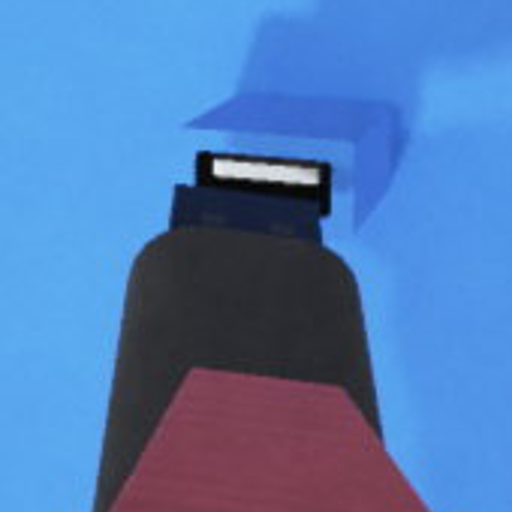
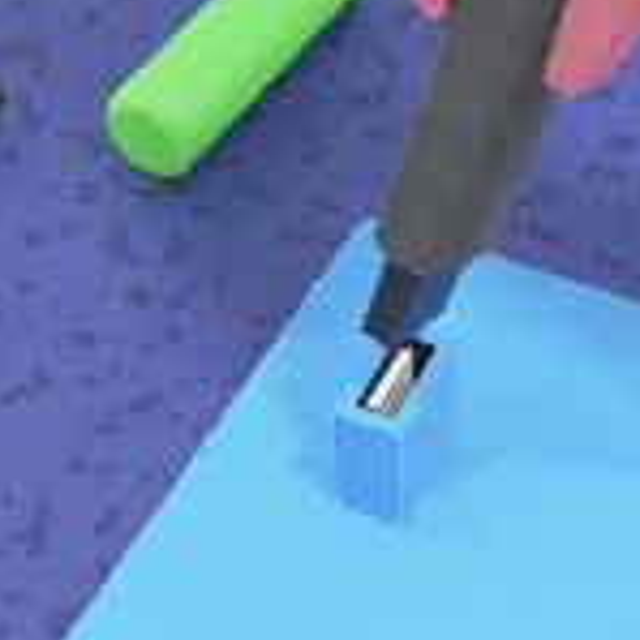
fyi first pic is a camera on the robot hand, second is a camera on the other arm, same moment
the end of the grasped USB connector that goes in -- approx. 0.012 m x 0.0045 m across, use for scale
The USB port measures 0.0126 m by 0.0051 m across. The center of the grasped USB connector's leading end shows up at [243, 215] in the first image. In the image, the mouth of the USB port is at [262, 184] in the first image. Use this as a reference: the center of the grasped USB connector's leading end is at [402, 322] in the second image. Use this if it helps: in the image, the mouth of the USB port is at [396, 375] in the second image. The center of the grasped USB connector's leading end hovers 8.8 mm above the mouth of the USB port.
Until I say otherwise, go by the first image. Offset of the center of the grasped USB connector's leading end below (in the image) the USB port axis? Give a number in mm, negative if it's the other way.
0.6

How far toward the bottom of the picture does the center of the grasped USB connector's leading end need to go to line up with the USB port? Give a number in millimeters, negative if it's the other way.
-0.6

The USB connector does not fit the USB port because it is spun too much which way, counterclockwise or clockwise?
clockwise

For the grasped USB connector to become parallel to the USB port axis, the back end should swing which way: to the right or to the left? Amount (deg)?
16° left

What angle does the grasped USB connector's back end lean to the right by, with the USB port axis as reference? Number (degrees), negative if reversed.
16

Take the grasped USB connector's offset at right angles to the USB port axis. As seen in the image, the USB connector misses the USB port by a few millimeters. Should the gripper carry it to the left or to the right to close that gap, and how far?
To the left, 0.8 mm

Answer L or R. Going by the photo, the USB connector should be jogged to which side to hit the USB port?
L

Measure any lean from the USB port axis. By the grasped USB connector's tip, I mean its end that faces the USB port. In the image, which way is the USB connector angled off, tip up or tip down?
Tip up

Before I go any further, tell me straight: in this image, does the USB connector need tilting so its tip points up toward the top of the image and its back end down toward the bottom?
No
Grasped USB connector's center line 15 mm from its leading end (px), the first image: [243, 313]
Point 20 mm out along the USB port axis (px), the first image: [190, 244]
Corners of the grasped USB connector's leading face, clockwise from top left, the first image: [174, 181], [319, 201], [310, 249], [167, 230]
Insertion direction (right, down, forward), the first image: [0.28, -0.07, 0.96]
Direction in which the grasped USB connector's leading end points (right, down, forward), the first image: [0.00, -0.29, 0.96]
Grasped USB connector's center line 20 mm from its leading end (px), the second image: [457, 180]
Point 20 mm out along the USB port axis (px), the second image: [392, 255]
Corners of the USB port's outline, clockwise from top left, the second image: [400, 333], [438, 346], [393, 420], [353, 406]
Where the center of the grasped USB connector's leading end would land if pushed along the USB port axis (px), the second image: [404, 372]
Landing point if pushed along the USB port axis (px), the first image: [270, 191]
